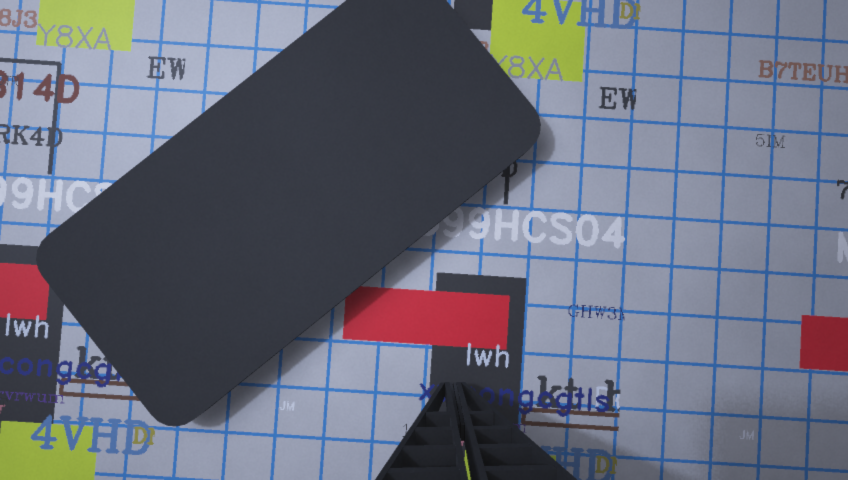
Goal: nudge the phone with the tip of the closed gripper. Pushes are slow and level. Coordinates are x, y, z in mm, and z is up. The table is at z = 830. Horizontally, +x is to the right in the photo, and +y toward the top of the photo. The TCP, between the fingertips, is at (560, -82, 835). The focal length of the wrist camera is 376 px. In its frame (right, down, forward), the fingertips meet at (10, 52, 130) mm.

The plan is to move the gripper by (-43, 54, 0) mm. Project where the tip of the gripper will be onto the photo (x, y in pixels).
(330, 234)

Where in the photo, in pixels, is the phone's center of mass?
(295, 193)

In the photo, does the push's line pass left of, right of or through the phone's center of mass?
Through it

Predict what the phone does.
It slides along with almost no turn.

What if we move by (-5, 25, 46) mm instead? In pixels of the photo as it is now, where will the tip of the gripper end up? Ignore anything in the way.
(447, 351)
